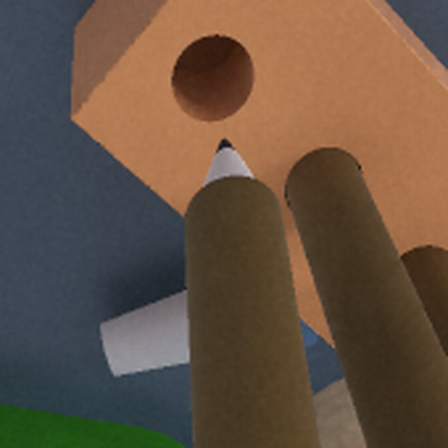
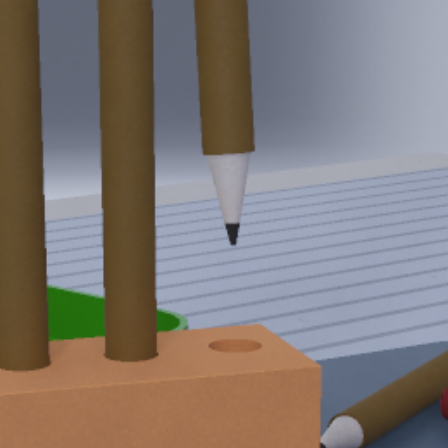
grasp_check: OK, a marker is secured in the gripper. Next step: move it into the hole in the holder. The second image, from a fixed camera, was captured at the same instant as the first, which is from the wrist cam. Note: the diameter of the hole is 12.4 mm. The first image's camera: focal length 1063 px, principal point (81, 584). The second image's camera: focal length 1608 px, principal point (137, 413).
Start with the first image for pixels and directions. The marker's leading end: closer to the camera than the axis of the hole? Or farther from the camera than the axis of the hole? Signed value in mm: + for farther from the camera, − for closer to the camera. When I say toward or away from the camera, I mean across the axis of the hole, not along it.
0.6
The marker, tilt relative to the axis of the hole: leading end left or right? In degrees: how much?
right, 3°
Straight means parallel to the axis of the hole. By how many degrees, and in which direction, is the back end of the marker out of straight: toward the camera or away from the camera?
4°, away from the camera
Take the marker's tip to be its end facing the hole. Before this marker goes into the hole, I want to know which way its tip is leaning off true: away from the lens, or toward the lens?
Toward the lens
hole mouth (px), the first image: (212, 79)
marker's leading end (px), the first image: (224, 142)
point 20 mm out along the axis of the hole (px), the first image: (224, 128)
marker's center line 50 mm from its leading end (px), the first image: (247, 365)
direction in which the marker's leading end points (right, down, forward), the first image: [0.04, -0.74, 0.67]
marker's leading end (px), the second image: (233, 245)
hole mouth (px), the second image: (235, 345)
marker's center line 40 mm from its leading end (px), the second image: (224, 65)
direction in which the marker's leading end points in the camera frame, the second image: [0.07, 0.97, 0.22]
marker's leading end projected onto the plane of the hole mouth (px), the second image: (233, 345)
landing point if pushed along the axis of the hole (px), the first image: (210, 84)
